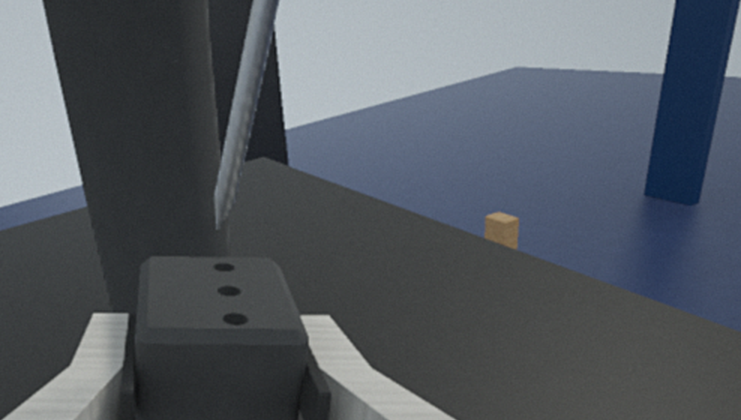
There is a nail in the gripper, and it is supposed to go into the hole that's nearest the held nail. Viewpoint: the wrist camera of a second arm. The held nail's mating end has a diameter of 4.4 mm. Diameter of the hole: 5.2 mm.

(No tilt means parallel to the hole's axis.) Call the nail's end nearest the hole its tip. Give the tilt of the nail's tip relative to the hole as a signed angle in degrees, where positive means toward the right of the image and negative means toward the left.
-8°
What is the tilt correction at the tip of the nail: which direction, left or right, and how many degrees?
Right, 8°
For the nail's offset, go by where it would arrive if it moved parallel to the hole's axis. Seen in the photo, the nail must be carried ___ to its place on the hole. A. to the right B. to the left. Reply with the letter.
A
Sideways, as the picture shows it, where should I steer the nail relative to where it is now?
Further right
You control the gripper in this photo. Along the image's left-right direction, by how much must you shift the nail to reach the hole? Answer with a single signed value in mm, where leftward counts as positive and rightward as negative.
-3.1 mm
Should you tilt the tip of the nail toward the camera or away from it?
toward
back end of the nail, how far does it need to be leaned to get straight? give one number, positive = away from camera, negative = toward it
+7°
